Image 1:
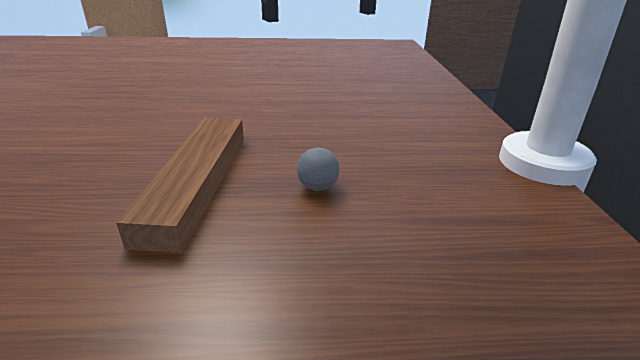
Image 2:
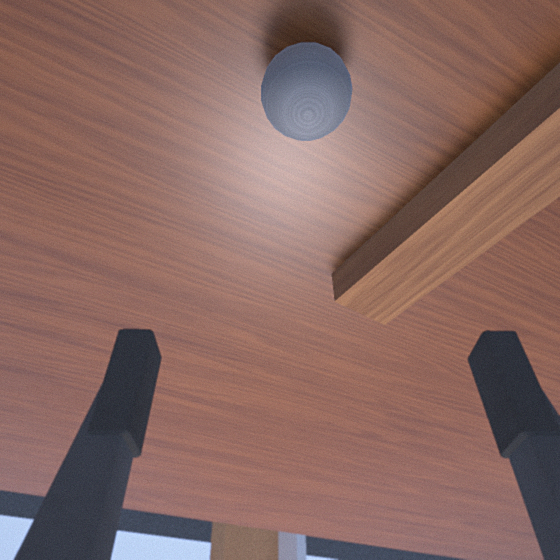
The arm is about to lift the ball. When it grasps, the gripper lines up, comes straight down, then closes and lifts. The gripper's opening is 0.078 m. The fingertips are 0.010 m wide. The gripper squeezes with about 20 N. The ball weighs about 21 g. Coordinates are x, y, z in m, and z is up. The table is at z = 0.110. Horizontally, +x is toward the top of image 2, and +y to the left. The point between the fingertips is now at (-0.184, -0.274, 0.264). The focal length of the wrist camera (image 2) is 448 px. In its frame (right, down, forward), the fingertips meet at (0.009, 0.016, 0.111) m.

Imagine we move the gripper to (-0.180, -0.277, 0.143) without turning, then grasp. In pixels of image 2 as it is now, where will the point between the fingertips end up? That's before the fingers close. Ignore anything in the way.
(306, 105)

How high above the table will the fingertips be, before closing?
0.033 m

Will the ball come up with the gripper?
No

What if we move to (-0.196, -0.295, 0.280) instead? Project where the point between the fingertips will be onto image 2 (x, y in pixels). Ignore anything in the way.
(401, 428)

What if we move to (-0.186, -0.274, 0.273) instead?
(318, 378)
